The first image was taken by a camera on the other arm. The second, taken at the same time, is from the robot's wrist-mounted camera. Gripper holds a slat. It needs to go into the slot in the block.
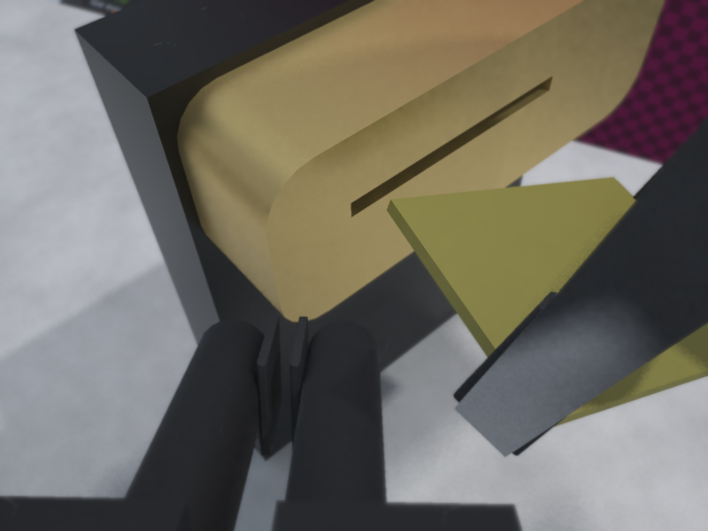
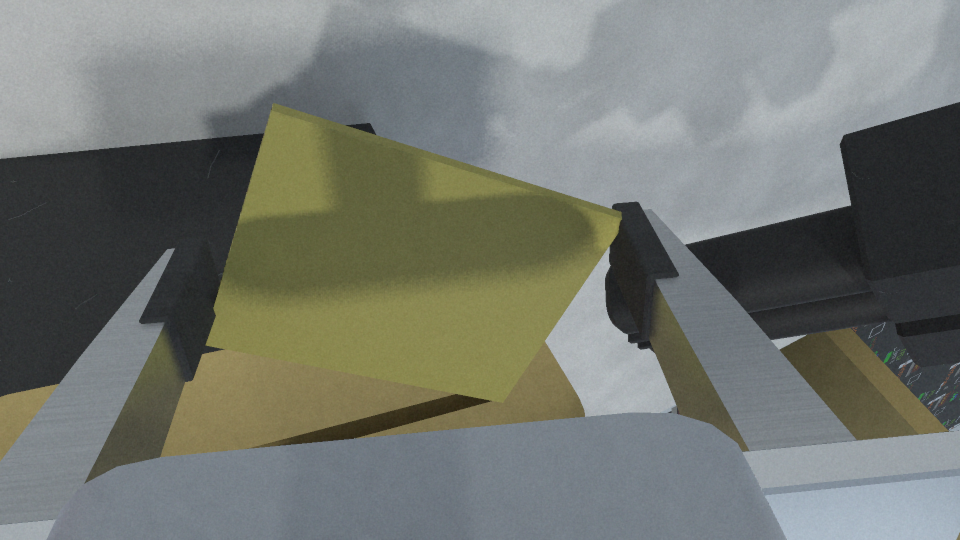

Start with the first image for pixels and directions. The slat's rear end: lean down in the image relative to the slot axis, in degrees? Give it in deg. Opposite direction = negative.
11
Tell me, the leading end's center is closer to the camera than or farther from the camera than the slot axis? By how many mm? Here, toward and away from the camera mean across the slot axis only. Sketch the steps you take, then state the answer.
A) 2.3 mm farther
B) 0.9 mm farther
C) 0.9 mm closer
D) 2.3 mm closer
The first image: leading end at (510, 191), slot at (459, 141)
The second image: leading end at (363, 371), slot at (356, 429)
Let g be the gap along the axis, d the offset away from the first image's camera, and s the offset downward in the first image
s ≈ 2.4 mm
In the first image it looks 14.9 mm out along the axis: 0.88 g + 0.48 d = 14.9
In the second image it looks 0.3 mm across the axis (right is positive): -0.89 d + 0.45 s = 0.3
Solving: g = 16.5 mm, d = 0.9 mm
Answer: B
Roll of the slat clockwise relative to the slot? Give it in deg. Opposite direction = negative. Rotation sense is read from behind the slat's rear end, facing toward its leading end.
18
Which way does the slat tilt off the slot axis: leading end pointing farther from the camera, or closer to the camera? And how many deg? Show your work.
If it were straight, the slat would be seen about 67° from end-on
It's seen about 57° from end-on
Its rear end leans 67 - 57 = 10° closer to the camera, so its leading end points farther from the camera
Answer: 10 degrees farther
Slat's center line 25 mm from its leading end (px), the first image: (583, 275)
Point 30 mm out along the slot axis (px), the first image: (567, 216)
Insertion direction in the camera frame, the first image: [-0.64, -0.59, 0.50]
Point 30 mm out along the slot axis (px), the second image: (365, 337)
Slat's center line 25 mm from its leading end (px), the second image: (407, 281)
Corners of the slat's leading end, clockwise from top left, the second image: (204, 335), (500, 393), (502, 403), (202, 345)
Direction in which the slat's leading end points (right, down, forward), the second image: [-0.41, 0.72, 0.56]
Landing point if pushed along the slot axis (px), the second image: (358, 418)
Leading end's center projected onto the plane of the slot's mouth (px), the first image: (454, 152)
